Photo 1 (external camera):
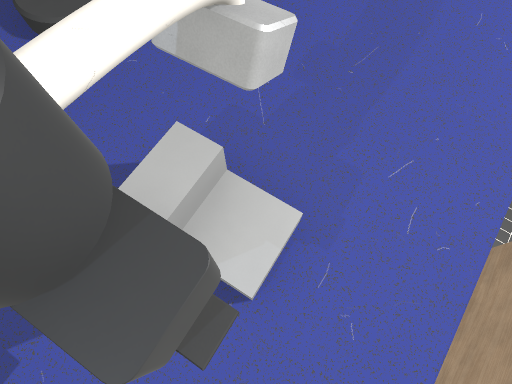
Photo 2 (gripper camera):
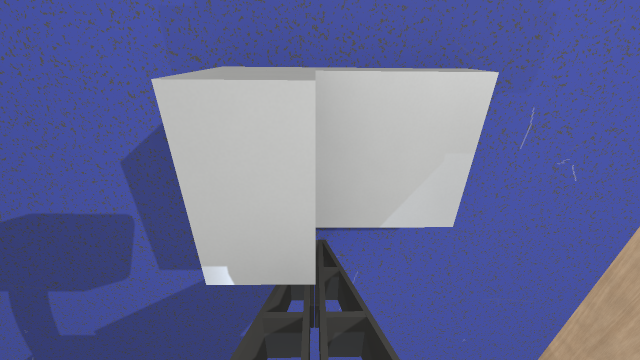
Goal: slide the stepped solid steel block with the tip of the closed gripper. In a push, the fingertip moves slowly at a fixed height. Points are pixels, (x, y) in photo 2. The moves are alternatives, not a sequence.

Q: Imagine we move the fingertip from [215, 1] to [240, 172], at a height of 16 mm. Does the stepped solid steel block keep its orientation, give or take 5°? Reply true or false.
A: false

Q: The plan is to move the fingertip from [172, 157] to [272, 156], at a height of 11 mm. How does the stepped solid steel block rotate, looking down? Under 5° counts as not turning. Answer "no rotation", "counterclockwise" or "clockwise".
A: no rotation

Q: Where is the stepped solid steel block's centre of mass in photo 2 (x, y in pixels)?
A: [317, 160]

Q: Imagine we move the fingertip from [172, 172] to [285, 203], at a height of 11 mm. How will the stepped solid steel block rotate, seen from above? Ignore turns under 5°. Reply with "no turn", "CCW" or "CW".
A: CCW

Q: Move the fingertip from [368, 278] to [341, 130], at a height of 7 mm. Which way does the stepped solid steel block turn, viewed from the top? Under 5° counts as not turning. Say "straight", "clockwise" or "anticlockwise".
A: anticlockwise

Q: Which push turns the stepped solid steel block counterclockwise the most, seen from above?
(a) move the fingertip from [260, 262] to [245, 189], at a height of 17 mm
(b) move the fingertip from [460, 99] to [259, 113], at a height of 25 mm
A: (b)

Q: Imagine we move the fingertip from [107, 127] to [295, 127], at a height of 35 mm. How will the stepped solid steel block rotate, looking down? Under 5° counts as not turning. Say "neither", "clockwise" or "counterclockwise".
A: clockwise

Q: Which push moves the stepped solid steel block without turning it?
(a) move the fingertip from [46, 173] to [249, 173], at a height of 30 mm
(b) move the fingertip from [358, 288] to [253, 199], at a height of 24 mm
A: (a)

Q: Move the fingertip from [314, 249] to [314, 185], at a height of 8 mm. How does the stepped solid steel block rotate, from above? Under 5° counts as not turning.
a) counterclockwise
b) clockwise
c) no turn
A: c

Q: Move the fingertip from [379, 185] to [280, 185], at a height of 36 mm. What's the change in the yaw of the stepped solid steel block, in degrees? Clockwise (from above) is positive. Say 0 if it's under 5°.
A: 0

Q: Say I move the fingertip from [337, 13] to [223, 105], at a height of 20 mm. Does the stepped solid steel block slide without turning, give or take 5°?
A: No.
